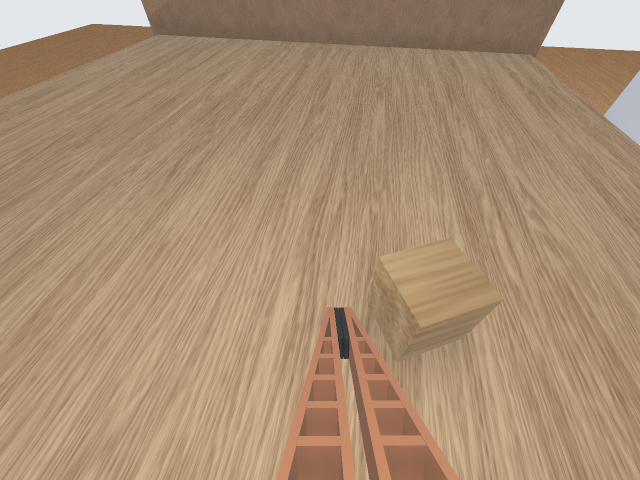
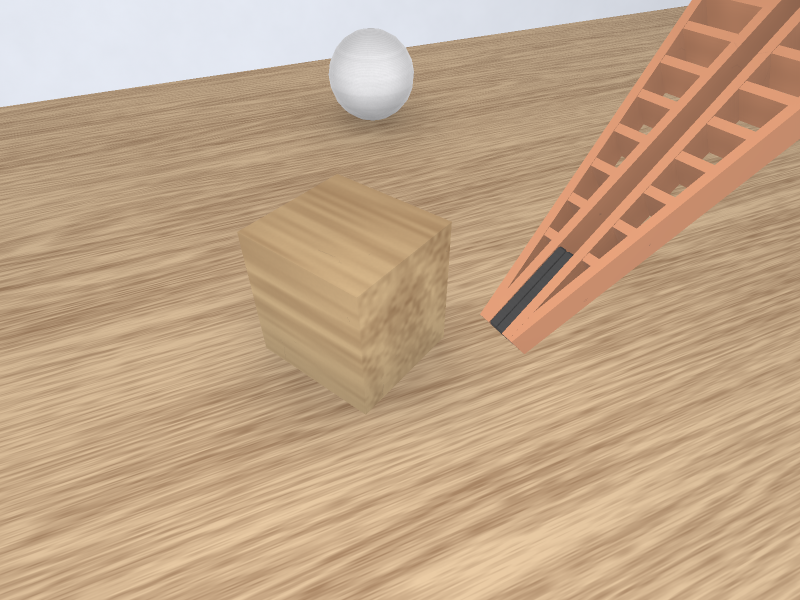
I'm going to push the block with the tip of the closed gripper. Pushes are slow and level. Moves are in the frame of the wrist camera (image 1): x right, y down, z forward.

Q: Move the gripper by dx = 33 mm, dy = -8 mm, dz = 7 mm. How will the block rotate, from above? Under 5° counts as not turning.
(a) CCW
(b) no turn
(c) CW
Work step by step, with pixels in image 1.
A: The push goes from (338, 316) to (401, 296).
In image 1, it goes mostly right.
The center of mass is at (423, 300). Projected to the push's height, it's at (430, 287).
The push's line passes through the center of mass.
Pushing right, through the center of mass, slides it with almost no turn.
Answer: b
